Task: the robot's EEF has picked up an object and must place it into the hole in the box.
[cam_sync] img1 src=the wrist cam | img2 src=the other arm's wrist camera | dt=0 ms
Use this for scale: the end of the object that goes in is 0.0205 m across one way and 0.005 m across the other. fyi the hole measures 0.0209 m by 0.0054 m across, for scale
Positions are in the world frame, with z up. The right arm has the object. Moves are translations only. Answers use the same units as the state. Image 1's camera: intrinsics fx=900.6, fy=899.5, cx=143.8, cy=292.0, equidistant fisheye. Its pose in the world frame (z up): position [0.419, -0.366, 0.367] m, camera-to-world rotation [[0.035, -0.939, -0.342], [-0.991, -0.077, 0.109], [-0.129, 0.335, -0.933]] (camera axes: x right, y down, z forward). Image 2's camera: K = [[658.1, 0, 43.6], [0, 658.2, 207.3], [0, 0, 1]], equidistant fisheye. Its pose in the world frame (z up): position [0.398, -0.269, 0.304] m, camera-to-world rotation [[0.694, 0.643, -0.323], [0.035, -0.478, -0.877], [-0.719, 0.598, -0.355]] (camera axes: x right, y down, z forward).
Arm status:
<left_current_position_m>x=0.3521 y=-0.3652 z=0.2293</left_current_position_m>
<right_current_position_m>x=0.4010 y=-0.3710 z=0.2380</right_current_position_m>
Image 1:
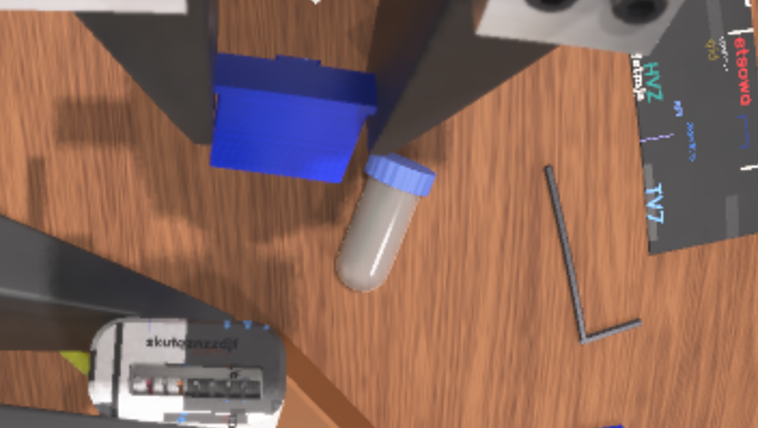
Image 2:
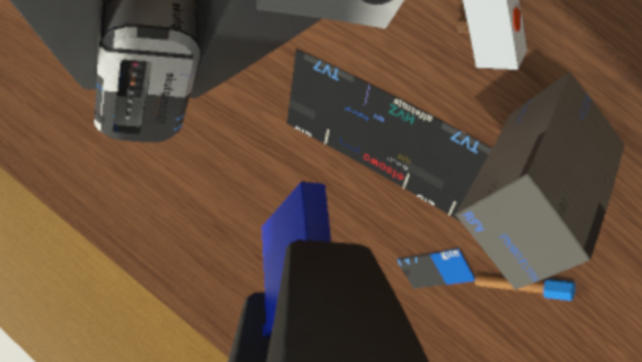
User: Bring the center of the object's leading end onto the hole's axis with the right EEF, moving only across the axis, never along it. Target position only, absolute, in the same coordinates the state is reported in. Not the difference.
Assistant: x=0.3762 y=-0.3612 z=0.2589

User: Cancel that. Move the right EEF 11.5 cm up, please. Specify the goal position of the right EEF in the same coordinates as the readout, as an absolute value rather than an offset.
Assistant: x=0.4010 y=-0.3710 z=0.3530
